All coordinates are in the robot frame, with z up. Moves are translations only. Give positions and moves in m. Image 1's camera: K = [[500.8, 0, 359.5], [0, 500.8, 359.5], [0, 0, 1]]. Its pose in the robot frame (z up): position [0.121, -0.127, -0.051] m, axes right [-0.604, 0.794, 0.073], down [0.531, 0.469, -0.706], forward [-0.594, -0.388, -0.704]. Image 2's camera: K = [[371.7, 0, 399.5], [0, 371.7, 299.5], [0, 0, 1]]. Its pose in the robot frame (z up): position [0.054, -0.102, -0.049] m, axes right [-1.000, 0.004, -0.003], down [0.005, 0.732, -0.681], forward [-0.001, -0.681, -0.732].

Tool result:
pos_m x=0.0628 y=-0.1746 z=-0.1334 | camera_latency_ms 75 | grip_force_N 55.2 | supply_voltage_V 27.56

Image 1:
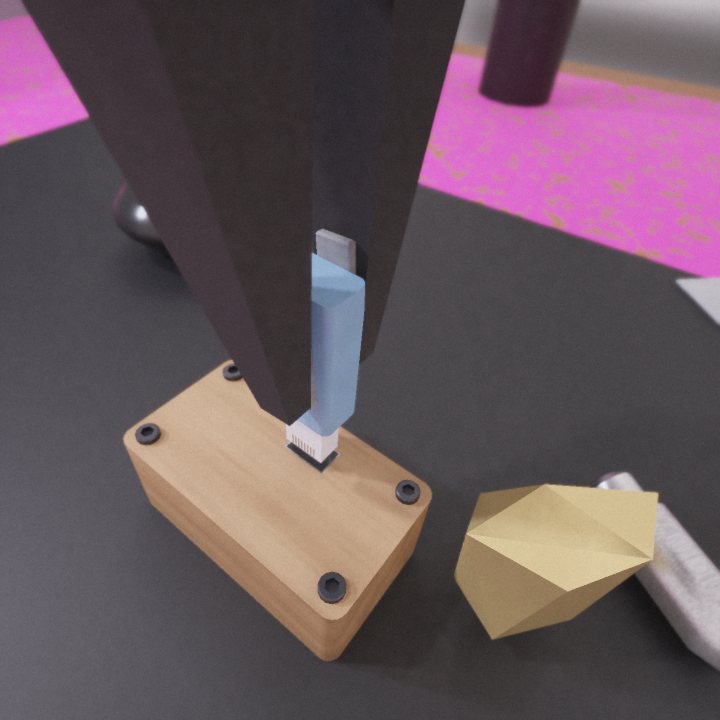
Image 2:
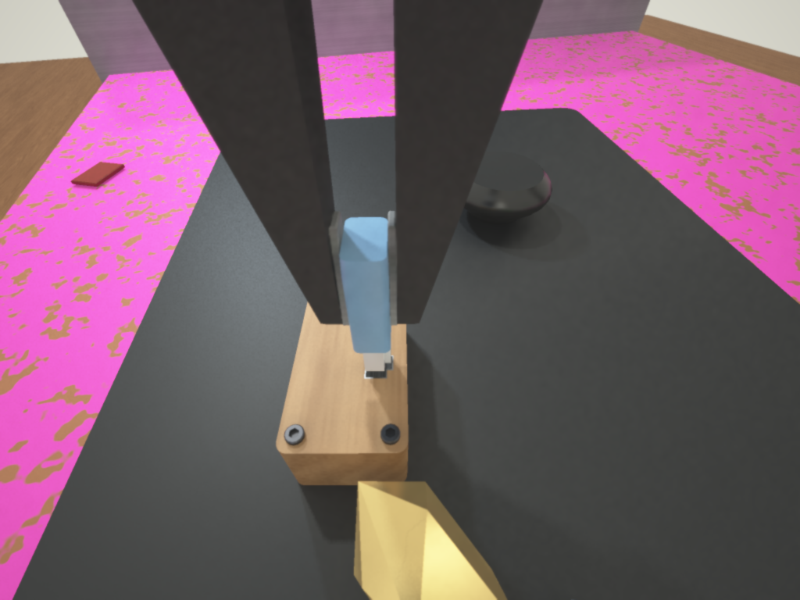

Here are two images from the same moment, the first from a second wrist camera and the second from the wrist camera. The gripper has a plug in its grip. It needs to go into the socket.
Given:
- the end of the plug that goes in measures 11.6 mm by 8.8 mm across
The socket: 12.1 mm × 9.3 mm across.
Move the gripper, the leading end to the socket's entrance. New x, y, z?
x=0.0627 y=-0.1745 z=-0.1368

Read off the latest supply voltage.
27.56 V
